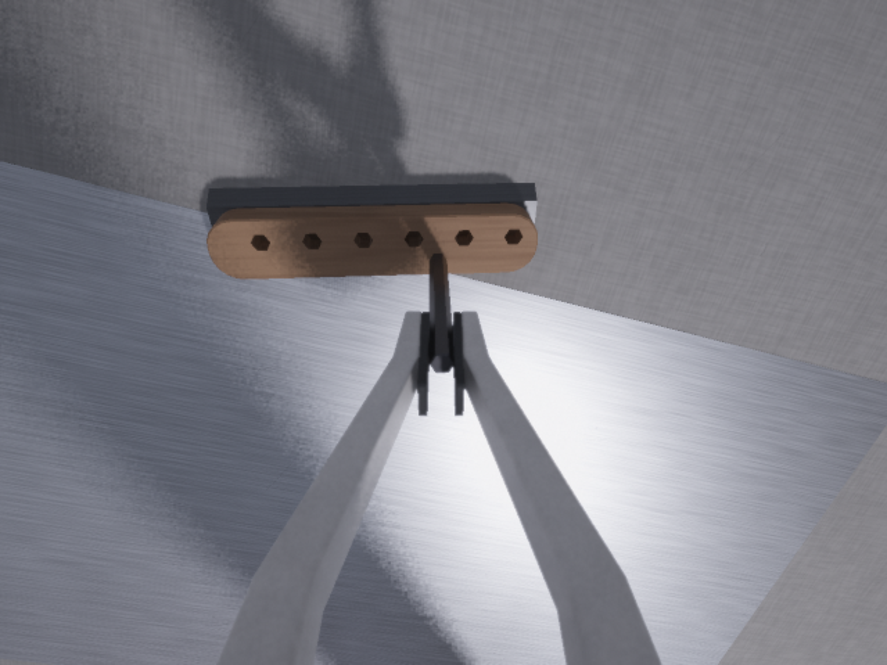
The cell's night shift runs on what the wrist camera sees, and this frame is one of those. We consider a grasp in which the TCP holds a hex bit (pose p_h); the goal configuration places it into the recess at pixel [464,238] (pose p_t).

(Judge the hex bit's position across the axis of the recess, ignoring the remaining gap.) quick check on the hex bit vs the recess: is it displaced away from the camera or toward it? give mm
away from the camera, 7 mm
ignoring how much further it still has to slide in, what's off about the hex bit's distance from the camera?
it's too far
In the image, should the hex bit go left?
No
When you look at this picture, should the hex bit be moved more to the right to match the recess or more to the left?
right
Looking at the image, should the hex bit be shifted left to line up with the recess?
No
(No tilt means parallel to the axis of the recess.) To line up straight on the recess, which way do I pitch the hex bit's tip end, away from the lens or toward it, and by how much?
Toward the lens, 6.3°
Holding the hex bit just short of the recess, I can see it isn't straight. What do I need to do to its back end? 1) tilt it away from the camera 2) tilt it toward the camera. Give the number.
1
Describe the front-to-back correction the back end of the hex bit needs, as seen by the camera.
Leaning away from the camera
